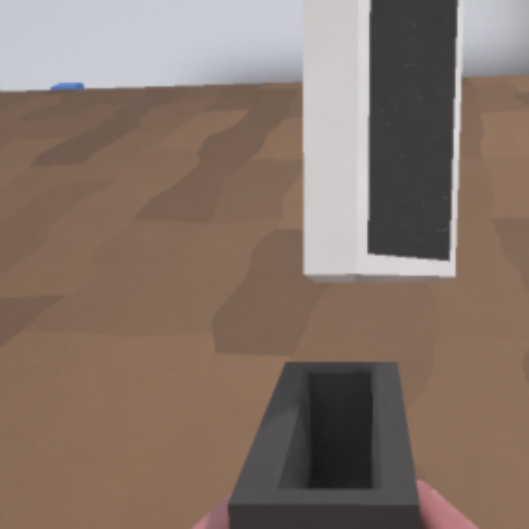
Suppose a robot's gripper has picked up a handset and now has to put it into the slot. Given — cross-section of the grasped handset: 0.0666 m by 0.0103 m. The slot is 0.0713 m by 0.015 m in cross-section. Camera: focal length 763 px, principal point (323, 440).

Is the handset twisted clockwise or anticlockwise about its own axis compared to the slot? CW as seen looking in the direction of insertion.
clockwise
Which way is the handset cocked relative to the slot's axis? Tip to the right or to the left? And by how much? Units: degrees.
1° left
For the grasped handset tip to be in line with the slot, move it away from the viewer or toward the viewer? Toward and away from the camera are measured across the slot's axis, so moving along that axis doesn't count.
toward
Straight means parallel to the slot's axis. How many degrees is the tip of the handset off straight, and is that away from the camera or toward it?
8°, toward the camera
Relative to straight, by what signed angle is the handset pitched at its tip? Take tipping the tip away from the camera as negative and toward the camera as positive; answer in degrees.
+8°
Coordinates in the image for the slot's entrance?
(334, 414)
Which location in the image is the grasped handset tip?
(392, 282)
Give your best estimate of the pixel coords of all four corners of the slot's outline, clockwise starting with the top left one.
(309, 368), (371, 368), (375, 487), (275, 486)
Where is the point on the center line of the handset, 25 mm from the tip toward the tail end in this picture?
(393, 162)
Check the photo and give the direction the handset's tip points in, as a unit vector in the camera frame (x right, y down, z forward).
[0.00, 0.98, 0.20]
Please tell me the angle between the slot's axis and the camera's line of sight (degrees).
72
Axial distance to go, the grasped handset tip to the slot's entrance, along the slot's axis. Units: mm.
21.3 mm
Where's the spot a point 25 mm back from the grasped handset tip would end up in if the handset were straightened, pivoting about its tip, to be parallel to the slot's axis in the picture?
(393, 161)
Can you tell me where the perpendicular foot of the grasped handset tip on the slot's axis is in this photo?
(332, 305)
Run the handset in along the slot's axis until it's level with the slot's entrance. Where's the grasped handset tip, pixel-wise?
(391, 375)
